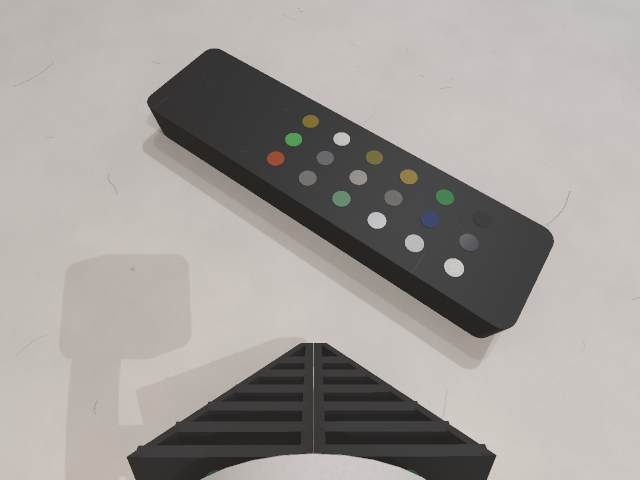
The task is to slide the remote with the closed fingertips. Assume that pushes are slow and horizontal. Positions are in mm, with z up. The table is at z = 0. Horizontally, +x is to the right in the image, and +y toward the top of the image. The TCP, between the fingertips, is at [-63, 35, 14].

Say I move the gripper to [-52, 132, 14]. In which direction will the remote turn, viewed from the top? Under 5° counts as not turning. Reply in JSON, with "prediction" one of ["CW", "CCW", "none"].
{"prediction": "CCW"}
